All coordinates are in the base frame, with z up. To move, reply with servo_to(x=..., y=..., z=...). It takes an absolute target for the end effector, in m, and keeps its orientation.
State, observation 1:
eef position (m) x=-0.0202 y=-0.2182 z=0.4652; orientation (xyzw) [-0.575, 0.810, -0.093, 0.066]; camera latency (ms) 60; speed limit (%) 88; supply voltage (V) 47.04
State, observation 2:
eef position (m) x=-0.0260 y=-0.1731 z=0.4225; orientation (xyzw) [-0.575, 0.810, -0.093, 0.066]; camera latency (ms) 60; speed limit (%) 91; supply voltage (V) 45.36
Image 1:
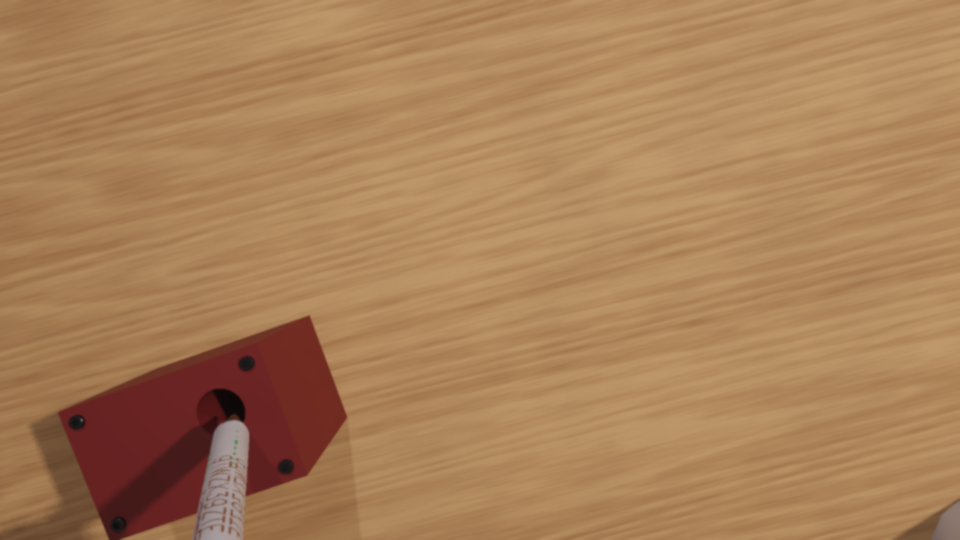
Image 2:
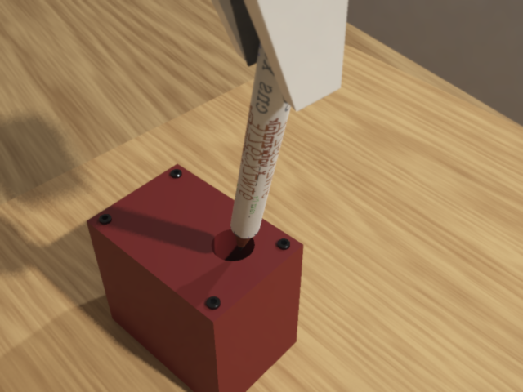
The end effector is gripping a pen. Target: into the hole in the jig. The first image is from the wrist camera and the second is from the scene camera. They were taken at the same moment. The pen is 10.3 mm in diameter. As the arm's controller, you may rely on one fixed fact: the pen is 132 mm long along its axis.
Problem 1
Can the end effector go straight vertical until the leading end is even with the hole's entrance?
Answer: servo_to(x=-0.0260, y=-0.1731, z=0.4198)
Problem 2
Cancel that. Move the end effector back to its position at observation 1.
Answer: servo_to(x=-0.0202, y=-0.2182, z=0.4652)
